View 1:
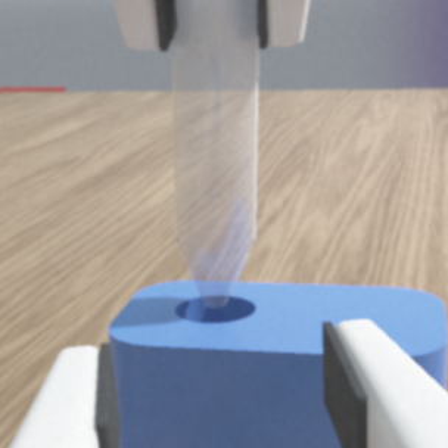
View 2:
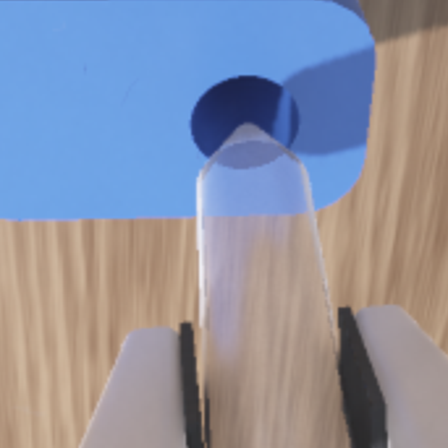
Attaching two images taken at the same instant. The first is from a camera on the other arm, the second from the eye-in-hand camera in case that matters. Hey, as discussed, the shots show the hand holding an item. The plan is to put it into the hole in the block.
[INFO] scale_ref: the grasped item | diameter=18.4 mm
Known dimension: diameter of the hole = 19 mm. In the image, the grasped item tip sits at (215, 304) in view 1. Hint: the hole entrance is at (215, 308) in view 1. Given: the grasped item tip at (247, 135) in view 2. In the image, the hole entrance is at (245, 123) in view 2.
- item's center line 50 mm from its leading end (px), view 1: (215, 88)
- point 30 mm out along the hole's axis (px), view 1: (210, 181)
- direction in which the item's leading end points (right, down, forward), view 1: [0.00, 0.95, 0.30]
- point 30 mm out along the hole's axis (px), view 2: (263, 226)
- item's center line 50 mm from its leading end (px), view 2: (267, 323)
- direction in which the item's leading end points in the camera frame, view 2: [-0.06, -0.59, 0.81]
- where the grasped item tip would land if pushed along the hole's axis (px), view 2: (247, 134)
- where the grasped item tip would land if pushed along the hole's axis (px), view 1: (215, 305)
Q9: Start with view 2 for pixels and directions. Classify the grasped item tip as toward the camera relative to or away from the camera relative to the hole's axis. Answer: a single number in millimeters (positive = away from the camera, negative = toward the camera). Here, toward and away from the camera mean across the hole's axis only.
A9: 2.3
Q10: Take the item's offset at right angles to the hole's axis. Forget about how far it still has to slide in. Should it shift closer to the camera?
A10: Yes
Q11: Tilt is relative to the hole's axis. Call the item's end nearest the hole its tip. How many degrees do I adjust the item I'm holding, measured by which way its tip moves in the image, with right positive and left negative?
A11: -2°
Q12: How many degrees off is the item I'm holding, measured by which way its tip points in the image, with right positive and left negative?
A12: 2°
